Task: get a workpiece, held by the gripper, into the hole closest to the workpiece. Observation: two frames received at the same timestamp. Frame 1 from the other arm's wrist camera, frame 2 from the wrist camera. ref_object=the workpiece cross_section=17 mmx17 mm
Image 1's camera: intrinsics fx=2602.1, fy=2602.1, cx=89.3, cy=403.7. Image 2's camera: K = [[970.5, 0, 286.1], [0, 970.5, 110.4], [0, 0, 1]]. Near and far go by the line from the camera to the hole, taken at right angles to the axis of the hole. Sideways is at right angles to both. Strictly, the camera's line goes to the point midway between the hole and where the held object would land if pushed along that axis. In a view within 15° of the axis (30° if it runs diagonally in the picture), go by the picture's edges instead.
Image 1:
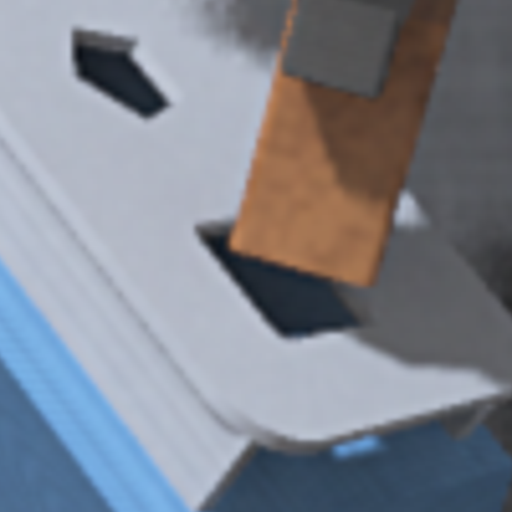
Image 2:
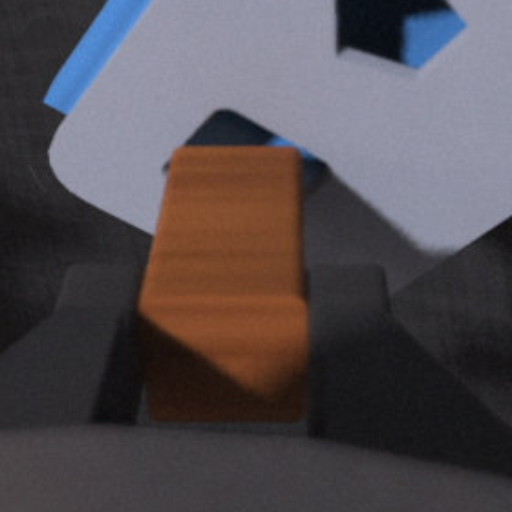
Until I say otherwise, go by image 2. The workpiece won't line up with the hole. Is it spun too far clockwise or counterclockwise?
It's spun 34° too far counterclockwise.
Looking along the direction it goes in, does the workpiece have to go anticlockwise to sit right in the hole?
No
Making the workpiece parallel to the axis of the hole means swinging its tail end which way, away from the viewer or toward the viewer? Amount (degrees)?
20° away
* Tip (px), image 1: (310, 241)
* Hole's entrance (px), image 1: (287, 273)
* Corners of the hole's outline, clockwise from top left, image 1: (193, 227), (291, 211), (380, 319), (283, 340)
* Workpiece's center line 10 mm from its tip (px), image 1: (332, 162)
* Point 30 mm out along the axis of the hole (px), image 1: (426, 86)
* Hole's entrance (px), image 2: (245, 172)
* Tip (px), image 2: (237, 202)
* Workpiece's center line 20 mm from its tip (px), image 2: (230, 294)
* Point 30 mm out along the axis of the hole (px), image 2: (196, 364)
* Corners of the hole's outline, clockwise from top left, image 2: (222, 107), (335, 170), (266, 230), (160, 174)
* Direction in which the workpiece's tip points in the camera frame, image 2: [0.00, -0.45, 0.89]
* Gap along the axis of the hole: 5.4 mm
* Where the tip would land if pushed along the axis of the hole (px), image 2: (245, 172)
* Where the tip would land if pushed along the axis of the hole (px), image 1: (286, 273)
